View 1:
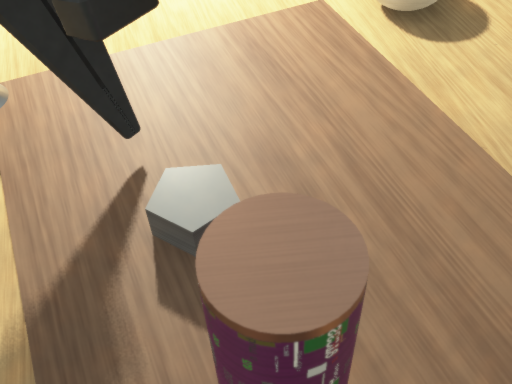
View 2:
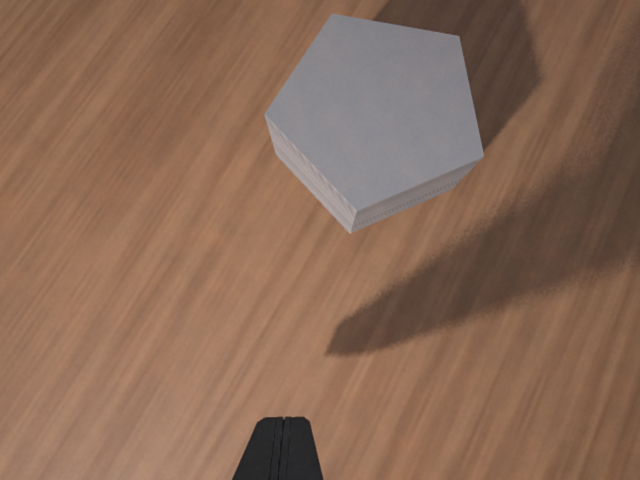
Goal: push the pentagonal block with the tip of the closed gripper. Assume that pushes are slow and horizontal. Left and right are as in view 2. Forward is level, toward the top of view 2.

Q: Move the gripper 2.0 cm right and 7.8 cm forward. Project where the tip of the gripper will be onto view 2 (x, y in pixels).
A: [359, 131]

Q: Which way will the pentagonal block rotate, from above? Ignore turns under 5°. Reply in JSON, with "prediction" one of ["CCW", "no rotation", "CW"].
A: {"prediction": "no rotation"}

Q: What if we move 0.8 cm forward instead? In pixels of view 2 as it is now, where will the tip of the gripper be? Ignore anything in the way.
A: [285, 386]
